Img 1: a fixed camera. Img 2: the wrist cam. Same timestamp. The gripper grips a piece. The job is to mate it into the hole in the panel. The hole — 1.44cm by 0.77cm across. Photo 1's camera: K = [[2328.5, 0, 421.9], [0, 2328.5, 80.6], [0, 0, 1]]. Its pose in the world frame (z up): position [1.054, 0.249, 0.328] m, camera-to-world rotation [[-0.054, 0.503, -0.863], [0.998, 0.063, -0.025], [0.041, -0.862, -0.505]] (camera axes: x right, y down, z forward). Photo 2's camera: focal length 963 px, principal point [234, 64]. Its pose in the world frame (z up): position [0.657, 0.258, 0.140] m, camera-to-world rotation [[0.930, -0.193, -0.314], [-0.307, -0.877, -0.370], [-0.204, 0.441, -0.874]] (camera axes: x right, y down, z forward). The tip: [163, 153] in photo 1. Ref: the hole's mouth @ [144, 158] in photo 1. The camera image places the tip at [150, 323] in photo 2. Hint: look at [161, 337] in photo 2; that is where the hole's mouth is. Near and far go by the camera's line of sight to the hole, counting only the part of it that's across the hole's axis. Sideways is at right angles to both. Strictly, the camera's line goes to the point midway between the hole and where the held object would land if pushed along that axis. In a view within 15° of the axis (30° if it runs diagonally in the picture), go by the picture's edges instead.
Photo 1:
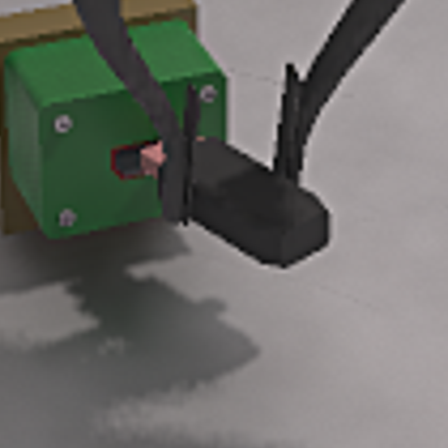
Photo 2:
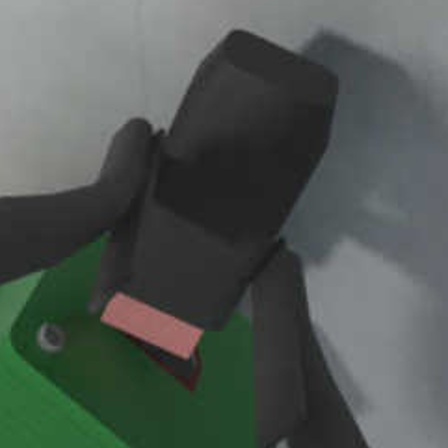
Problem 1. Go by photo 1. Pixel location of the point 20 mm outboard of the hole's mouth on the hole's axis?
[174, 202]
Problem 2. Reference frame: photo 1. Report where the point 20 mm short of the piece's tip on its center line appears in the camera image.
[219, 187]
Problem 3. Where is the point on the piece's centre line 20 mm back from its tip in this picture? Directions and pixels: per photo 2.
[198, 229]
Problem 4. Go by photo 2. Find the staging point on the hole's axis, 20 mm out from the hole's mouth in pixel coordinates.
[250, 273]
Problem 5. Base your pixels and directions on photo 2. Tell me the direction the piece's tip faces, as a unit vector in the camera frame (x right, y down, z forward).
[-0.38, 0.79, 0.49]
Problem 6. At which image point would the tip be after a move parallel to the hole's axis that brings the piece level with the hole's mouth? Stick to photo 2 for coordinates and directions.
[139, 331]
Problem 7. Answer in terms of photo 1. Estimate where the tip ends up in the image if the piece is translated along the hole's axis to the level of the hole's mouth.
[159, 148]
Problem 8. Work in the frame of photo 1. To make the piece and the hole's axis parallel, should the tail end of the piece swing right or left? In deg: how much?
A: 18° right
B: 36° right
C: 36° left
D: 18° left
D
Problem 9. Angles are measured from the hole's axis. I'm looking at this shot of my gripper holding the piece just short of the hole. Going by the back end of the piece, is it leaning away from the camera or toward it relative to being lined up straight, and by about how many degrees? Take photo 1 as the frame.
Away from the camera, 10°
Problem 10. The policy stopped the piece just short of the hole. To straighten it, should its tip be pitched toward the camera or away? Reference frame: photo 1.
Its tip should be pitched away from the camera.
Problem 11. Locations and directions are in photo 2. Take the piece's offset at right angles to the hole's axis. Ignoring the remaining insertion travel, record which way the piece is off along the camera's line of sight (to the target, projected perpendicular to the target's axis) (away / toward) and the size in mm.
Toward, 3.4 mm
